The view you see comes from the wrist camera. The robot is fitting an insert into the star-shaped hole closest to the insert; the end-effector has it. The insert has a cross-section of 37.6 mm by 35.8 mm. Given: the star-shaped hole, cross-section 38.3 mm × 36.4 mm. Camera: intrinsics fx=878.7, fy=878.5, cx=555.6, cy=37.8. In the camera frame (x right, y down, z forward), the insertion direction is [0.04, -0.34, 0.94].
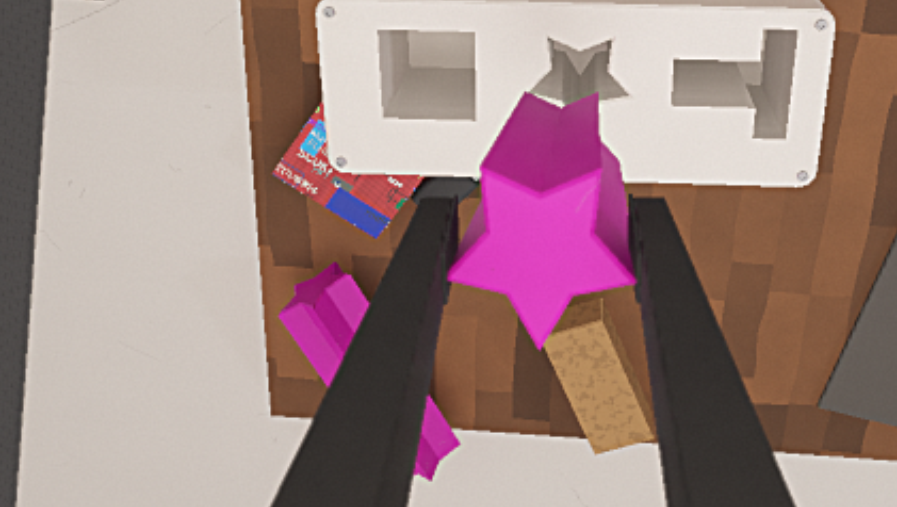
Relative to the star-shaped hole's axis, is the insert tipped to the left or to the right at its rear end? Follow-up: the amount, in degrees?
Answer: 1° left
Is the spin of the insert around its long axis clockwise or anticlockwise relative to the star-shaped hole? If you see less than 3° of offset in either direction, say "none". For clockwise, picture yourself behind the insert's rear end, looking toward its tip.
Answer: none
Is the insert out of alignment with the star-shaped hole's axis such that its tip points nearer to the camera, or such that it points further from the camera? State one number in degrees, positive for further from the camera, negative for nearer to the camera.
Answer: +16
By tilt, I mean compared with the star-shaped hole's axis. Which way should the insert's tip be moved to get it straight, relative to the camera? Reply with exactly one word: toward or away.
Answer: toward
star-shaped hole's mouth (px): (579, 80)
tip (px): (561, 140)
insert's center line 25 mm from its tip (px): (558, 156)
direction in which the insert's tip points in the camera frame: [0.04, -0.07, 1.00]
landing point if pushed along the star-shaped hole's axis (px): (565, 81)
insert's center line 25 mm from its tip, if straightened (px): (558, 179)
